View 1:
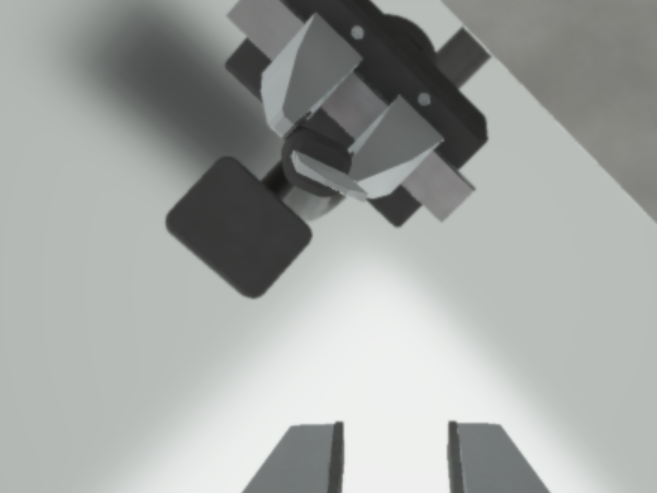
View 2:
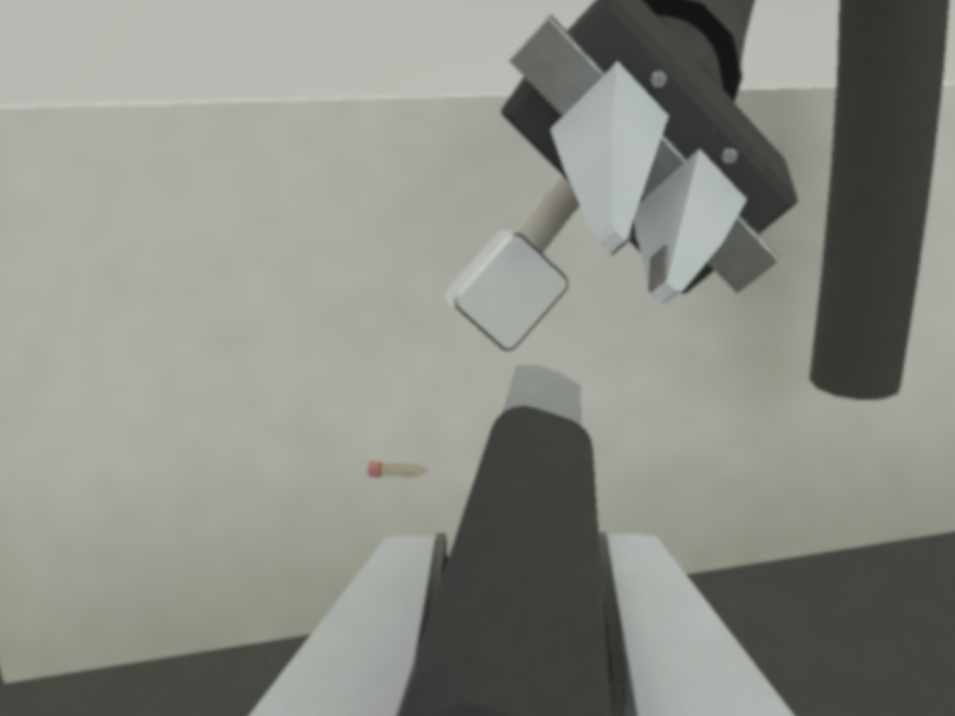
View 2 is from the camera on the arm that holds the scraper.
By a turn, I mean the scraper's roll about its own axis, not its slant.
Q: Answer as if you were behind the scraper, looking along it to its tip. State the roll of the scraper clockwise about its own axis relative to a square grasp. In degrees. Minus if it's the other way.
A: 18

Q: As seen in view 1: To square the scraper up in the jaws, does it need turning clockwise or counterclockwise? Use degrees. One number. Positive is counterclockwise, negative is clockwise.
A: -18

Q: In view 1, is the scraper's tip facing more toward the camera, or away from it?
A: toward

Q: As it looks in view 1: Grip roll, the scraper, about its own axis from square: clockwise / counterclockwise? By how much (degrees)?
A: counterclockwise, 18°
